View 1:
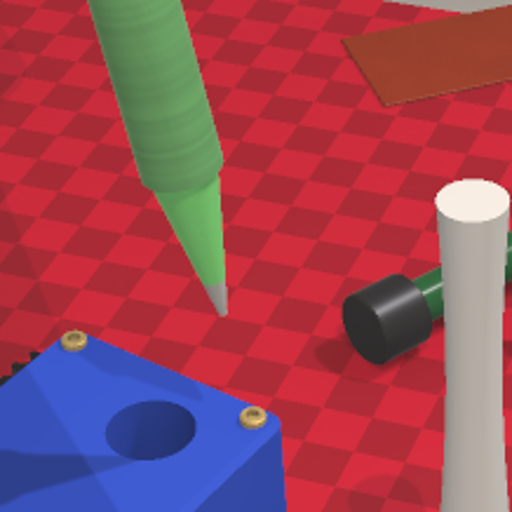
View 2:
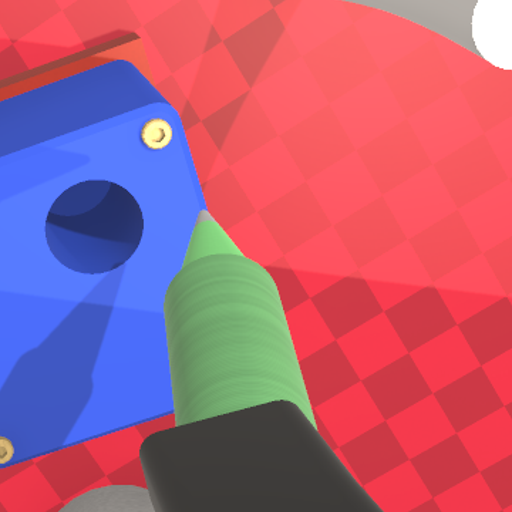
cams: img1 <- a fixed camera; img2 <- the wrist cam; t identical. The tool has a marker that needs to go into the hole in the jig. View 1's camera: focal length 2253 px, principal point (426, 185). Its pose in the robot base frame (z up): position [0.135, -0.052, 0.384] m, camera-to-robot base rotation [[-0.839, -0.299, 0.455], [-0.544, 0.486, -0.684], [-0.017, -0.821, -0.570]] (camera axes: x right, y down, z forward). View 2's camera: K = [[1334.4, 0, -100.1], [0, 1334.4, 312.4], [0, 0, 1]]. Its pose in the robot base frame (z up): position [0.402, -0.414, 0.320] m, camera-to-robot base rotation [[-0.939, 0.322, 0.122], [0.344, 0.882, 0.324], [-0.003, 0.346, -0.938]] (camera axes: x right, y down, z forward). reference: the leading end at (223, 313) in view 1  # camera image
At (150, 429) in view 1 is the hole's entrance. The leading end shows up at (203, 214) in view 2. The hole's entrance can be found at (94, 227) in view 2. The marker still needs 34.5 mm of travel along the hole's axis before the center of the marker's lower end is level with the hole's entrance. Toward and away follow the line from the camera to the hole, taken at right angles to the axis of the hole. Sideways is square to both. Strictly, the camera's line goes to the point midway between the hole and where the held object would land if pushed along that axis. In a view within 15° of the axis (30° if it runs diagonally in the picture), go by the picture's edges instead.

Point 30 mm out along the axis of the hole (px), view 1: (138, 321)
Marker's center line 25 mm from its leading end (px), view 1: (195, 214)
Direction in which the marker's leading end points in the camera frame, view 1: [0.18, 0.83, 0.53]
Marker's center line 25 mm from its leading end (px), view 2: (215, 274)
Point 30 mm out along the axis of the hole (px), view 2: (116, 274)
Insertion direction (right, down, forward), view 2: [0.00, -0.35, 0.94]
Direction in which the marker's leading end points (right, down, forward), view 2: [0.13, -0.44, 0.89]
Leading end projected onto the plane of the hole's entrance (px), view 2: (167, 166)
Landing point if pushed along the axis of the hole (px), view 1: (234, 439)

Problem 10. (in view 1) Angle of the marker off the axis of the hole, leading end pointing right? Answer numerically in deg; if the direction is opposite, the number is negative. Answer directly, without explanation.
9

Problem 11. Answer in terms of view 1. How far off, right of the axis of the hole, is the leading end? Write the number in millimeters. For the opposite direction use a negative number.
17.7

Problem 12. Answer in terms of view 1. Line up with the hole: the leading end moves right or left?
Left

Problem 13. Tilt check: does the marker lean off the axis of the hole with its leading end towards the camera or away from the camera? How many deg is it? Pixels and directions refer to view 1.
Towards, 3°

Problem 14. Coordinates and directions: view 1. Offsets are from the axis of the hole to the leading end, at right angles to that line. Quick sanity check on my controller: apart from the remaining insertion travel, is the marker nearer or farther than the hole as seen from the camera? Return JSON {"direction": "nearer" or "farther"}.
{"direction": "nearer"}

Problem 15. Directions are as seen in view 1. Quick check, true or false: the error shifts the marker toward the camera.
True
